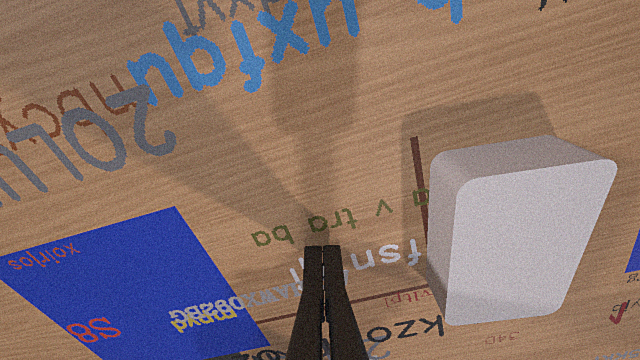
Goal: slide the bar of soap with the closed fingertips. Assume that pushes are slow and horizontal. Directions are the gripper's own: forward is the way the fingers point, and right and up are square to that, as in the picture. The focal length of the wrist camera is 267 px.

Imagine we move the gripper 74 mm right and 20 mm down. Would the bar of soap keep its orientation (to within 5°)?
No.

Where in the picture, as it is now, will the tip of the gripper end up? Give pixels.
(462, 279)
